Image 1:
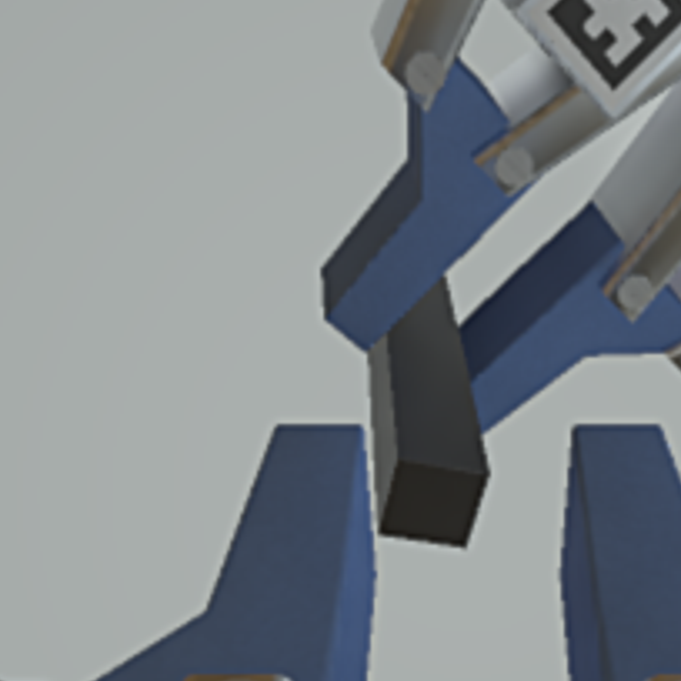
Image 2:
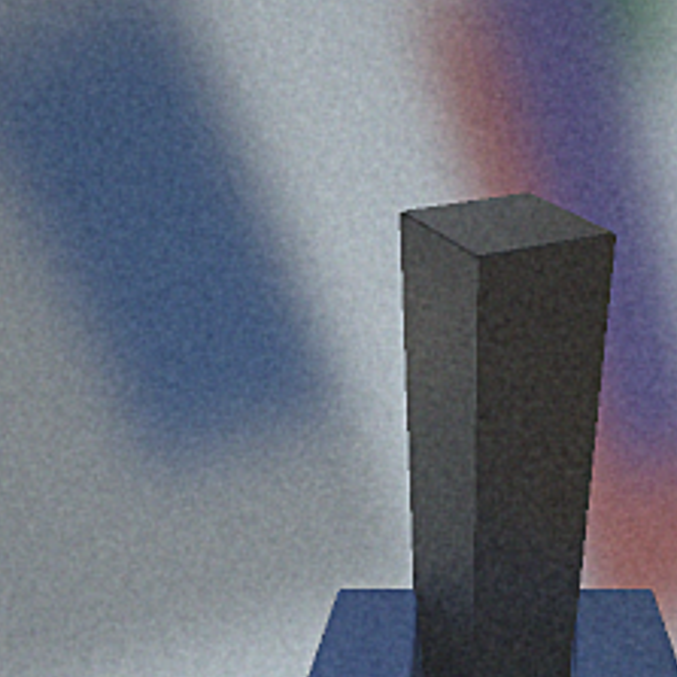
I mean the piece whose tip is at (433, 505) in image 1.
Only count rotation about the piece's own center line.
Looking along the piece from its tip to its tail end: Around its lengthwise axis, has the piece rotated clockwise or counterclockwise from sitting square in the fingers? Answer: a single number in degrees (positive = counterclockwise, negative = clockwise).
31
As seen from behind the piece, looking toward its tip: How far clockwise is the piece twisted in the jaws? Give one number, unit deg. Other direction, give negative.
31
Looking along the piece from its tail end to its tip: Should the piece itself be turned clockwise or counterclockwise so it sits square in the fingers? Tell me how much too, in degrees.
Counterclockwise, 31°
